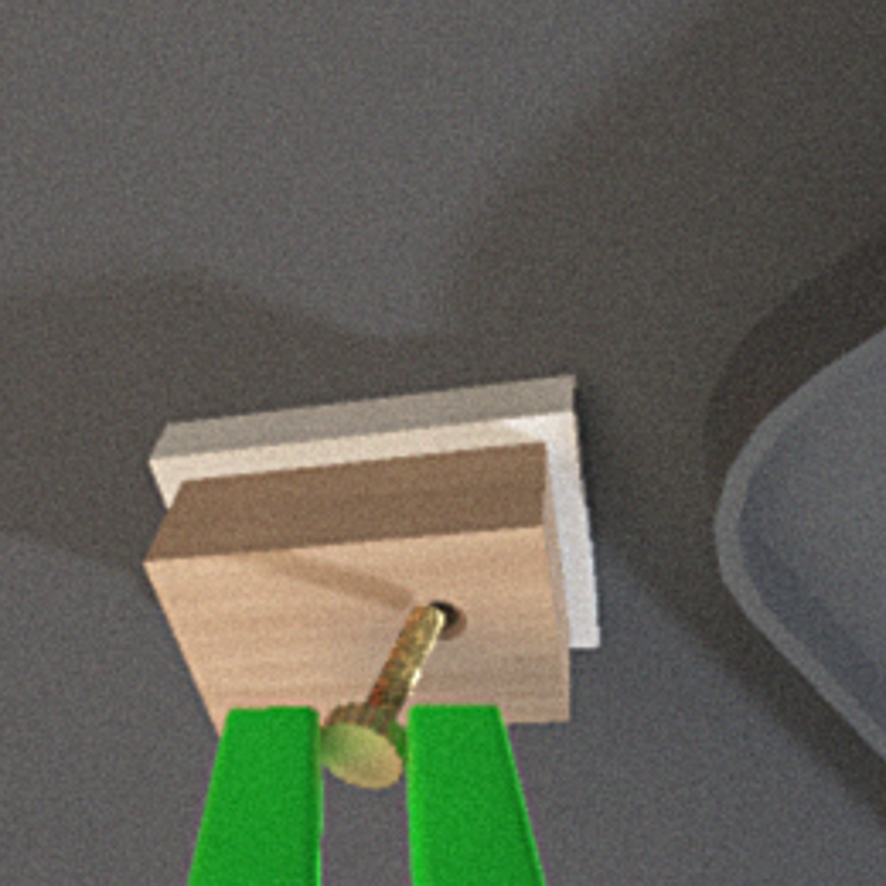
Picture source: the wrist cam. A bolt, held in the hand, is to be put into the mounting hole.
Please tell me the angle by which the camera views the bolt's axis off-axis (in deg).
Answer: 44.1 deg
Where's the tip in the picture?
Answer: (427, 616)
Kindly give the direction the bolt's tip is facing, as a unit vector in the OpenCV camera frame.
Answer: [0.34, -0.65, 0.68]
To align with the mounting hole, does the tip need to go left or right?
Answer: right
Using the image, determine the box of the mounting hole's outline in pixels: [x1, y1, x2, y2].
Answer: [420, 606, 458, 635]
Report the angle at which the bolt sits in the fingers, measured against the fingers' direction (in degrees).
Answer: 21.0 deg
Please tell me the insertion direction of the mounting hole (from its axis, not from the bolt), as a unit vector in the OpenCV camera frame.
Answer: [0.14, -0.68, 0.72]
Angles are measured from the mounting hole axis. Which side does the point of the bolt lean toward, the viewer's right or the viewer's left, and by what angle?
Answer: The viewer's right, 12.0°
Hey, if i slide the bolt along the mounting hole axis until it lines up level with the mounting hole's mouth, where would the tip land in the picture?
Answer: (428, 607)
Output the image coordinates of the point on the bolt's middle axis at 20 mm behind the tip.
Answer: (367, 737)
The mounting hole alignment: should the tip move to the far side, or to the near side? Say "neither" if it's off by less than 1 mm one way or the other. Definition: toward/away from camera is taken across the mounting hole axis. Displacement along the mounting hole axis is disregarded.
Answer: far side
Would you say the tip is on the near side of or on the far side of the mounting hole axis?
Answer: near side
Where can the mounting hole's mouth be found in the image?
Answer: (439, 620)
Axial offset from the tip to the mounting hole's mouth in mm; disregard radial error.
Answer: 1.6 mm
